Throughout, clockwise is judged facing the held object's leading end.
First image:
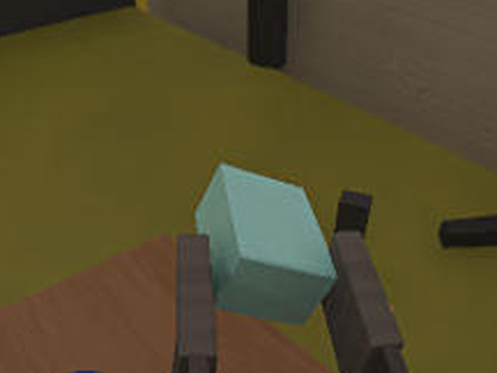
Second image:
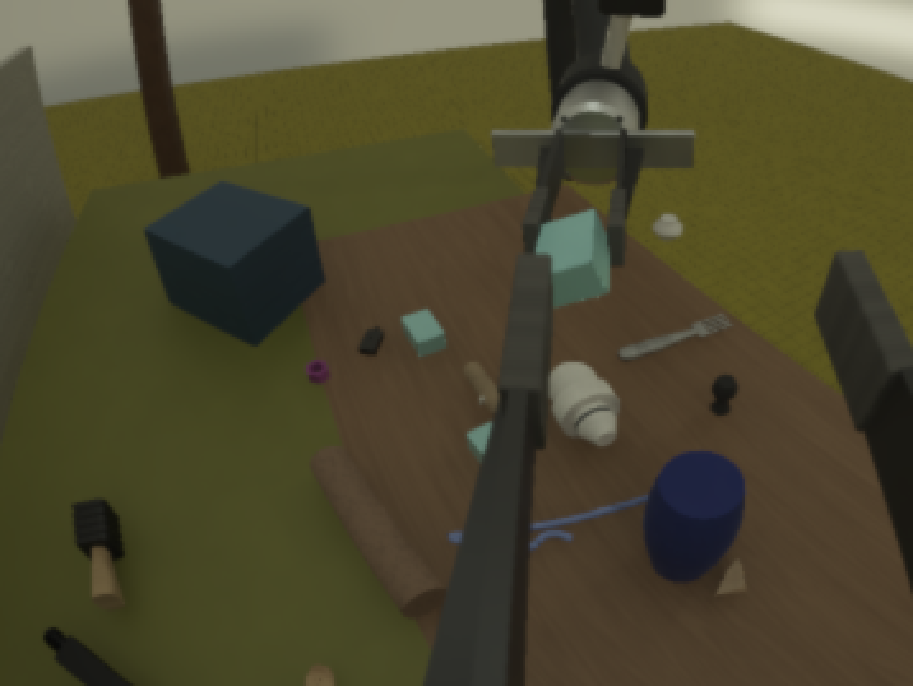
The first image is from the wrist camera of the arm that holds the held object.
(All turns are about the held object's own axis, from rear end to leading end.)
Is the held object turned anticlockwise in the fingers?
Yes
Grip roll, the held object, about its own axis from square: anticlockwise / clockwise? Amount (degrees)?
Anticlockwise, 20 degrees
